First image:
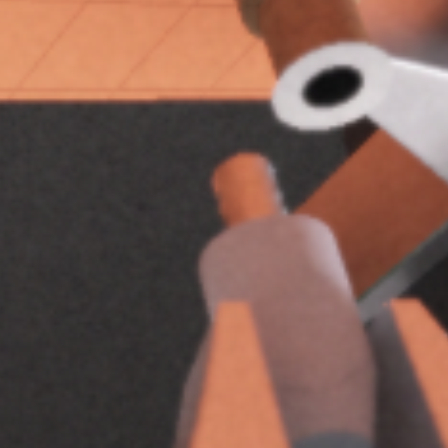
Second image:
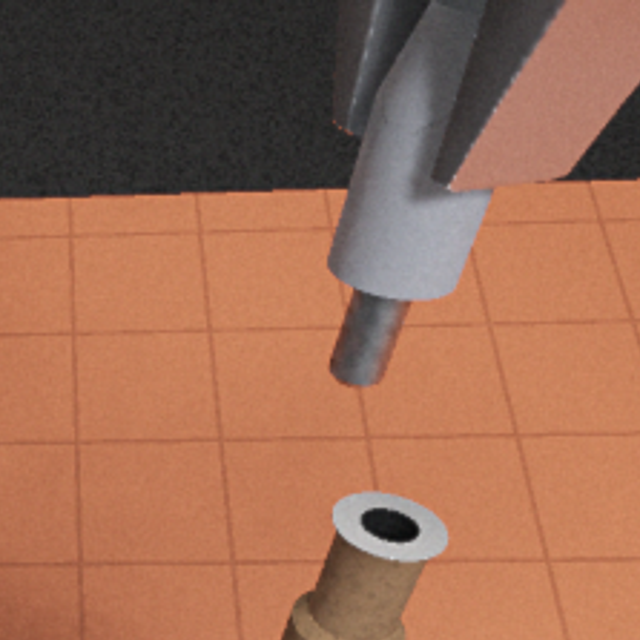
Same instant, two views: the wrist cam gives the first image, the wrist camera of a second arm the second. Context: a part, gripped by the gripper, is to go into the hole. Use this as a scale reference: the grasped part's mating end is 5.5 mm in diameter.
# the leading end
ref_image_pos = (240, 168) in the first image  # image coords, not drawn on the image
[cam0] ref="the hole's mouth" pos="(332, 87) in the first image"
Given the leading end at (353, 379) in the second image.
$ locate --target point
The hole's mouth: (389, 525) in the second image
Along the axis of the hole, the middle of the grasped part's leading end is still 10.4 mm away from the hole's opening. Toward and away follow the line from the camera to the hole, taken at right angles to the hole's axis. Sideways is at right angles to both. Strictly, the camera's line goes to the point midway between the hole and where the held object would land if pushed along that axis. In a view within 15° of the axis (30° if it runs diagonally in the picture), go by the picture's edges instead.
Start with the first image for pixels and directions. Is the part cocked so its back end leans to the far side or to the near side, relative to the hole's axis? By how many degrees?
0°
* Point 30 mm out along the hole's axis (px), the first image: (417, 327)
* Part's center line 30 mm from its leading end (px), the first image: (316, 432)
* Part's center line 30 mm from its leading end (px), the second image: (472, 37)
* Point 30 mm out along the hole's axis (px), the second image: (517, 223)
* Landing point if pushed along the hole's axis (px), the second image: (322, 466)
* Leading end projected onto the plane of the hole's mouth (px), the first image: (218, 92)

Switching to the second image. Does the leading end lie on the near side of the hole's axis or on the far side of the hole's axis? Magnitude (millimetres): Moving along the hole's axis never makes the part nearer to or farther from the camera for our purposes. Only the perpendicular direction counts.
Far side, 7.3 mm

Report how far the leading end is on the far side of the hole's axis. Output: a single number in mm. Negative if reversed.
+7.3
